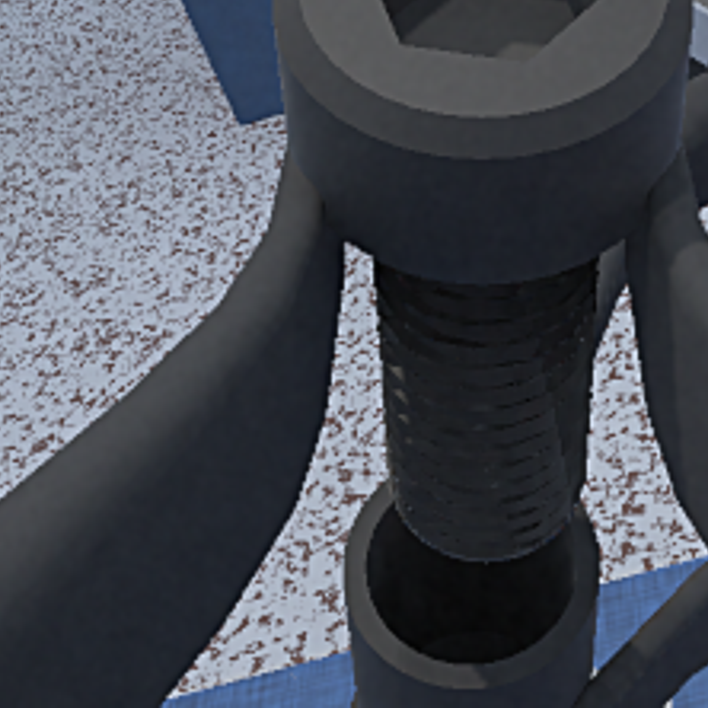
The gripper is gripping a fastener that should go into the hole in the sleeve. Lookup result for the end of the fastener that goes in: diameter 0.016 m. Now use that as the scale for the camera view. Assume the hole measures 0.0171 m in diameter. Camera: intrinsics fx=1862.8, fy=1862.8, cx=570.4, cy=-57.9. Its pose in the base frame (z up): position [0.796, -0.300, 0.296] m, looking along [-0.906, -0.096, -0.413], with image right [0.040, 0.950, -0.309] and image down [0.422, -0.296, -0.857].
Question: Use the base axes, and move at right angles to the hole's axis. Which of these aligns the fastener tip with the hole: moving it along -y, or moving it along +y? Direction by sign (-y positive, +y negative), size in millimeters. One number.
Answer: 2
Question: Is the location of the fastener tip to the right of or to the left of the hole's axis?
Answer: Right
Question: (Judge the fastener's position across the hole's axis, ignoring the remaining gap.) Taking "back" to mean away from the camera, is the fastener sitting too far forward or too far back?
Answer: too far back
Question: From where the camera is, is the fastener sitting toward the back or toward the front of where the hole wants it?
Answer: back
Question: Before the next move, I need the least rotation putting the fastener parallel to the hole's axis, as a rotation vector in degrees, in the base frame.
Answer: [0, 0, 0]
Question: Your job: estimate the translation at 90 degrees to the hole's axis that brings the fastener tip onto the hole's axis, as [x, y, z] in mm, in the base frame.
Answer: [3.4, -1.6, -0.7]
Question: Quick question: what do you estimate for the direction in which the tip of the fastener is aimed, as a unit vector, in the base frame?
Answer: [-0.33, -0.31, -0.89]
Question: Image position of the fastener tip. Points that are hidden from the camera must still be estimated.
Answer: [487, 474]
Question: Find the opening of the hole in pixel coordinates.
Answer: [472, 562]
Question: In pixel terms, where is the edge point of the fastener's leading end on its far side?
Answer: [486, 394]
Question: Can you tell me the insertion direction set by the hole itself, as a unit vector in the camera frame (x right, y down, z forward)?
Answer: [-0.03, 0.72, 0.70]
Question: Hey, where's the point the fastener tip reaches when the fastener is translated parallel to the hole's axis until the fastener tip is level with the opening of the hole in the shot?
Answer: [487, 521]
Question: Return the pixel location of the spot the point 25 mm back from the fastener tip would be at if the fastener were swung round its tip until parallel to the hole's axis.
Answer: [486, 289]
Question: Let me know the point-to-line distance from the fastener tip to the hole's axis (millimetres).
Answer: 4
